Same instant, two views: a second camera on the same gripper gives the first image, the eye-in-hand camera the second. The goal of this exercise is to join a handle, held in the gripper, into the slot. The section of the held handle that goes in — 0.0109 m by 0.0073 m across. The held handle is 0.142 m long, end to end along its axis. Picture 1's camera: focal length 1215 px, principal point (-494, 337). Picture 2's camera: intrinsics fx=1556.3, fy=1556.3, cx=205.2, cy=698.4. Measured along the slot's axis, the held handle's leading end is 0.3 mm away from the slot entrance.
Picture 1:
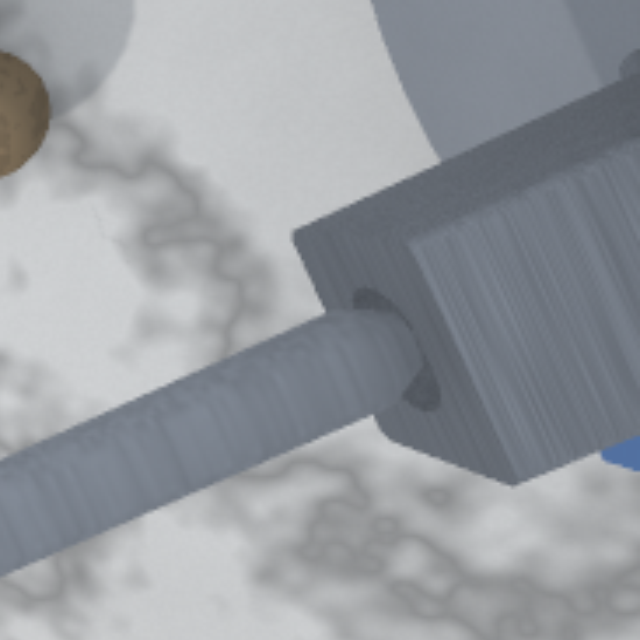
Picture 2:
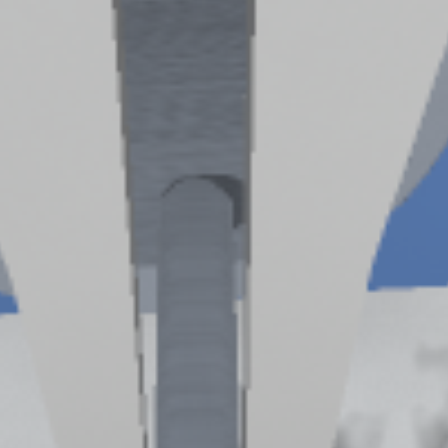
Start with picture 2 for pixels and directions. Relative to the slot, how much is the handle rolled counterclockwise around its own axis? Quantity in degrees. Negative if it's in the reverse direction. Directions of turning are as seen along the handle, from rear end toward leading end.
-3
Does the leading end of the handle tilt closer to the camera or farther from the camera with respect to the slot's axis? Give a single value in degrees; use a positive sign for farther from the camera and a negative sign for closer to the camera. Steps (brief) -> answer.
If it were straight, the handle would be seen about 38° from end-on
It's seen about 36° from end-on
Its rear end leans 38 - 36 = 2° closer to the camera, so its leading end points farther from the camera
Final answer: 2
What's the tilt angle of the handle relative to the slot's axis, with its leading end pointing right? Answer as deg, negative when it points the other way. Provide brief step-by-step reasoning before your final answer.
Leading end at (195, 192)
50 mm back along its center line: (197, 429)
If it were straight, that would be at (202, 441)
The difference has a component of 4.7 px left
At about 7.74 px/mm, that's 4.7 / 7.74 = 0.6 mm
Its rear end leans asin(0.6 / 50) = 1° that way, so its leading end points right
Final answer: 1
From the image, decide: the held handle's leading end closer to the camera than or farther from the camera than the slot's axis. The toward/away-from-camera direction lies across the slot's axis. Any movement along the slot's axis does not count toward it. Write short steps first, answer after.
Picture 2: leading end at (195, 192), slot at (206, 204)
Picture 1: leading end at (401, 340), slot at (395, 349)
Let g be the gap along the axis, d the offset away from picture 2's camera, and s the offset to the right in picture 2
s ≈ -1.6 mm
In picture 2 it looks -1.8 mm out along the axis: 0.62 g + 0.78 d = -1.8
In picture 1 it looks -0.9 mm out along the axis: 0.93 g + 0.34 d + 0.15 s = -0.9
Solving: g = 0.2 mm, d = -2.5 mm
Final answer: Closer
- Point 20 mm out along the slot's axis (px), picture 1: (200, 434)
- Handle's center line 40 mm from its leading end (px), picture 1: (17, 510)
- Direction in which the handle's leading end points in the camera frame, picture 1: [0.89, -0.44, -0.13]
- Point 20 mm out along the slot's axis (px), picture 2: (210, 296)
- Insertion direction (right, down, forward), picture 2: [-0.02, -0.83, 0.56]
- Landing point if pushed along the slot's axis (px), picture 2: (195, 191)
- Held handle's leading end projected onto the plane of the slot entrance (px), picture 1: (404, 339)
